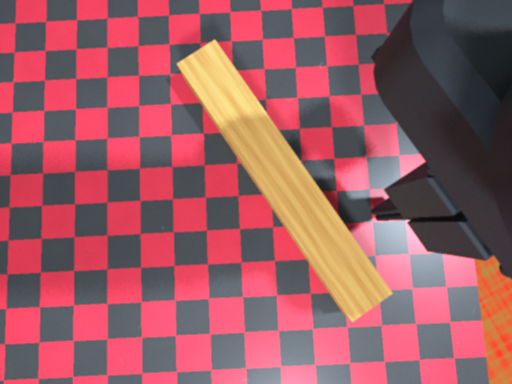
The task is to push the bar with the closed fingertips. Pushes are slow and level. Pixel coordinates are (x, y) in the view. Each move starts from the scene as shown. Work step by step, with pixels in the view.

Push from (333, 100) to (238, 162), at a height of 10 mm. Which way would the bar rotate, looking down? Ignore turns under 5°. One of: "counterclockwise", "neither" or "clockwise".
Center of mass: (279, 176)
Looking along the push, its line passes 19 mm right of the center of mass.
Pushing on the right turns it counterclockwise.
Answer: counterclockwise

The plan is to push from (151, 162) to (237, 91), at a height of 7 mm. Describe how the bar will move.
Center of mass: (279, 176)
Looking along the push, its line passes 53 mm left of the center of mass.
Pushing on the left turns it clockwise.
Answer: It slides, and turns clockwise by about 15° (seen from above).

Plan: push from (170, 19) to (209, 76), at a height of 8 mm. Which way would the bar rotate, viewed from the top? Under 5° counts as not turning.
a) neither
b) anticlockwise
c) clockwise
Center of mass: (279, 176)
The line of the push goes through the center of mass.
That leaves almost no lever to turn it.
Answer: a

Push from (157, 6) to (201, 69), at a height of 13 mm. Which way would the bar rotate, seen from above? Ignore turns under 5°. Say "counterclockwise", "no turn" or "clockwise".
Center of mass: (279, 176)
Looking along the push, its line passes 2 mm right of the center of mass.
That leaves almost no lever to turn it.
Answer: no turn

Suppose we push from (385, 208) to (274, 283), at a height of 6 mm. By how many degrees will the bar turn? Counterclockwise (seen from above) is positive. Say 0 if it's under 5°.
Center of mass: (279, 176)
Looking along the push, its line passes 47 mm left of the center of mass.
Pushing on the left turns it clockwise.
Answer: -32

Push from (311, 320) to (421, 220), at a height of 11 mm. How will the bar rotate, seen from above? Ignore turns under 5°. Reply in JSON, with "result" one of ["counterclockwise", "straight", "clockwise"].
Center of mass: (279, 176)
Looking along the push, its line passes 68 mm right of the center of mass.
Pushing on the right turns it counterclockwise.
Answer: {"result": "counterclockwise"}

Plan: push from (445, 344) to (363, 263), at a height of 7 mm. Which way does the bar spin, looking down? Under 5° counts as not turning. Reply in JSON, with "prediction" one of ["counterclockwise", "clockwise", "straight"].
Center of mass: (279, 176)
The line of the push goes through the center of mass.
That leaves almost no lever to turn it.
Answer: {"prediction": "straight"}
